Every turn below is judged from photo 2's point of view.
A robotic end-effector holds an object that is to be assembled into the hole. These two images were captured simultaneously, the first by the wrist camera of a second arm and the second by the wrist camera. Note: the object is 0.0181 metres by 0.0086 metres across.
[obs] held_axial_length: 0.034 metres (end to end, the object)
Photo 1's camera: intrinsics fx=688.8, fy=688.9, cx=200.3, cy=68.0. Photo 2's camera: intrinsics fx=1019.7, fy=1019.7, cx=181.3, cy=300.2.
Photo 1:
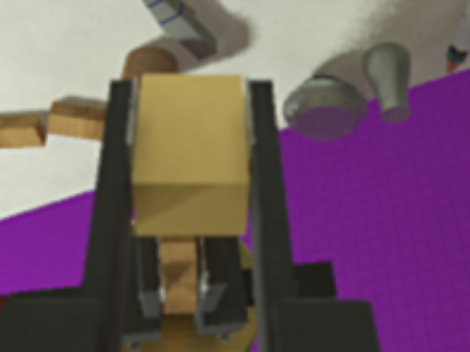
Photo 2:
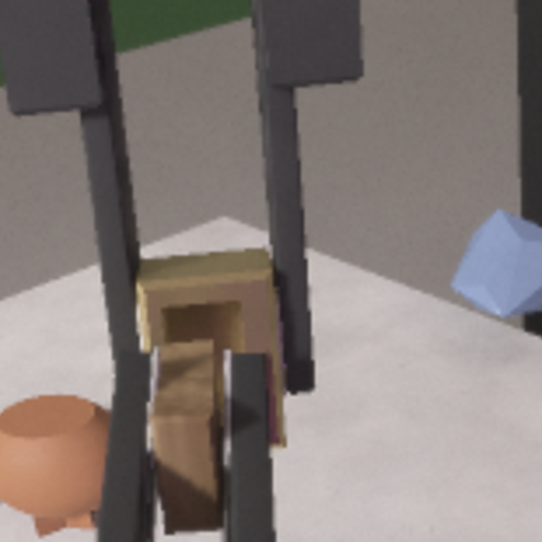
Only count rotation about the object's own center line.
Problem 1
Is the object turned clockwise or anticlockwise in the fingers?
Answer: Anticlockwise
